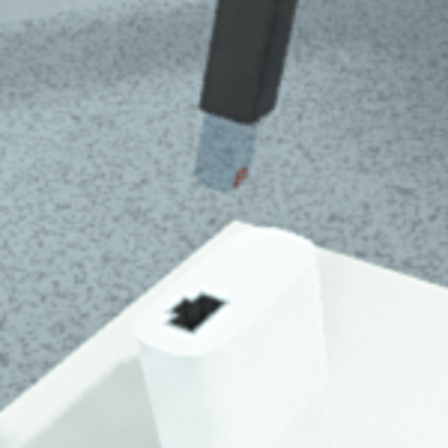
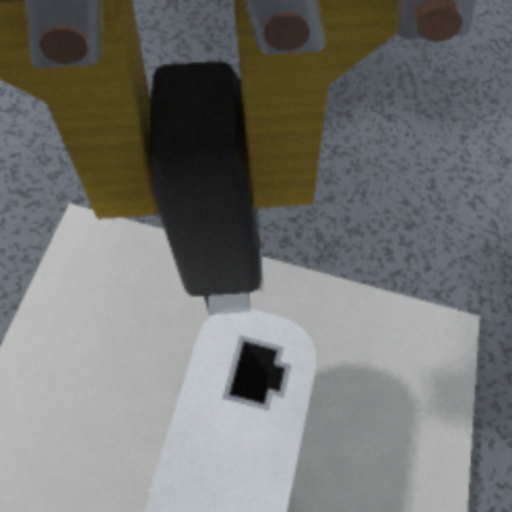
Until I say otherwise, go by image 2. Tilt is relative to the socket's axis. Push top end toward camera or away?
away

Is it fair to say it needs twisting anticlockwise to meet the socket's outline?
No

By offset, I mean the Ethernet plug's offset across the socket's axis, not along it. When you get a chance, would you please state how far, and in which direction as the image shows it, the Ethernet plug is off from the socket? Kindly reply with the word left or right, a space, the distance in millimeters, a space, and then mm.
left 9 mm

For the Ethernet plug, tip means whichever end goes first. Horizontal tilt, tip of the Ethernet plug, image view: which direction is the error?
Right

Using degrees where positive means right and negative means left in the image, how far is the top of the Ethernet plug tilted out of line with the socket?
-8°

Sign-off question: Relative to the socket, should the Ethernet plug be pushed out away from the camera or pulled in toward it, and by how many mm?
Out away from the camera, 5 mm
